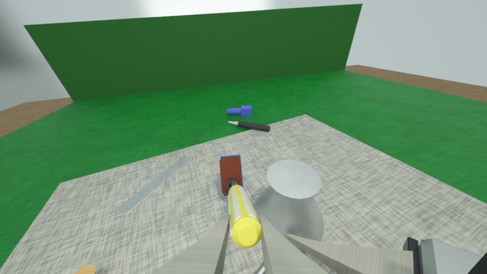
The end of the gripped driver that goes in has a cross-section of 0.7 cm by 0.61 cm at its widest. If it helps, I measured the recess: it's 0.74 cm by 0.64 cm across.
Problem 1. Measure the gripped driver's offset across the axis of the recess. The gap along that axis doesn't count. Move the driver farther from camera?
Yes
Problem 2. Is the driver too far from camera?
No
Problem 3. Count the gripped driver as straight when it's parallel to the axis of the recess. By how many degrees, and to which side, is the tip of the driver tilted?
4.4° to the left
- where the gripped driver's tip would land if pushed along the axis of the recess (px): (234, 183)
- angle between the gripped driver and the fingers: 8.8°
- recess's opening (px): (231, 185)
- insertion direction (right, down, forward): [-0.01, 0.00, 1.00]
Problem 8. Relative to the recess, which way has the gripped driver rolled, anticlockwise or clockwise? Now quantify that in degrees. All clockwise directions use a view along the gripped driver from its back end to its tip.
Unclear from this view: probably between 39.0° clockwise and 2.0° anticlockwise. I'd look again from closer, or from another side.
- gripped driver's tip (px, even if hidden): (234, 183)
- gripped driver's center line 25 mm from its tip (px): (235, 188)
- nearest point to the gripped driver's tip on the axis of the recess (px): (231, 185)
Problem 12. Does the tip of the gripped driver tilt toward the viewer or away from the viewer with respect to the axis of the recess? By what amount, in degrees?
3.7° away
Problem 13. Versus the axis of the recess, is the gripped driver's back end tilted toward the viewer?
yes
